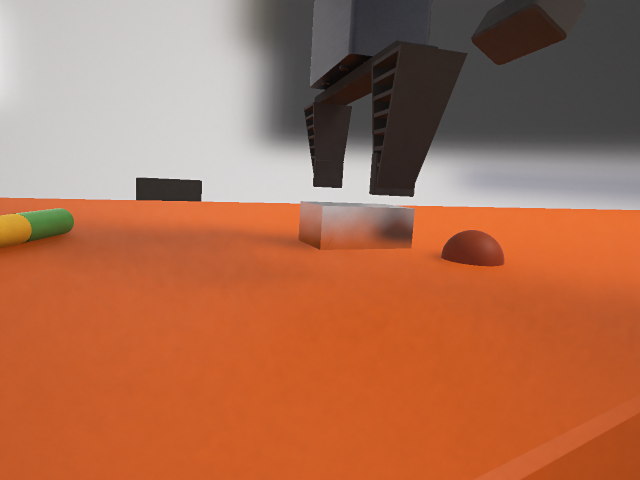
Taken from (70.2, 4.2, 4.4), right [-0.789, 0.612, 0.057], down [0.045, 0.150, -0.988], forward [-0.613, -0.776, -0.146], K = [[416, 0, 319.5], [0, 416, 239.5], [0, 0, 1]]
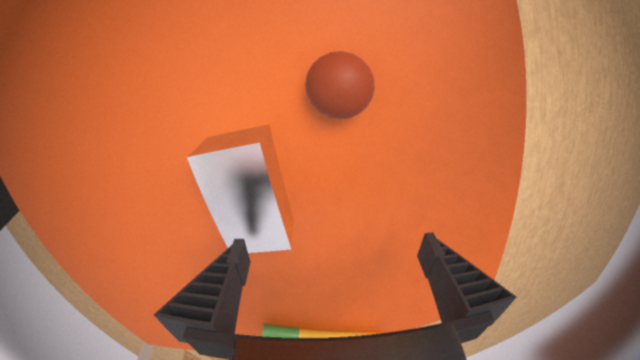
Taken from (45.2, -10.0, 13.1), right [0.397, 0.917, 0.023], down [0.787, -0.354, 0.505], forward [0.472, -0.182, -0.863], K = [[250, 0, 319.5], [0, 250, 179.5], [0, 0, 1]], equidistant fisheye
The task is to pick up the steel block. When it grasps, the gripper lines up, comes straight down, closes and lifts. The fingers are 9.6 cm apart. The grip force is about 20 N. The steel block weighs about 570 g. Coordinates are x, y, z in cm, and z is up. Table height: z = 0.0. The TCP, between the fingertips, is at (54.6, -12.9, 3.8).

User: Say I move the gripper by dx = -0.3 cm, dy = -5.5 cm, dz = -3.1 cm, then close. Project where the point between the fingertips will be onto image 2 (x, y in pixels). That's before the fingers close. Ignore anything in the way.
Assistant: (256, 237)

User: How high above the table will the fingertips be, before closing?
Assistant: 0.7 cm

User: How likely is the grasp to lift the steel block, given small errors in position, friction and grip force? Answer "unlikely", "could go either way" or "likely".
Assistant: could go either way
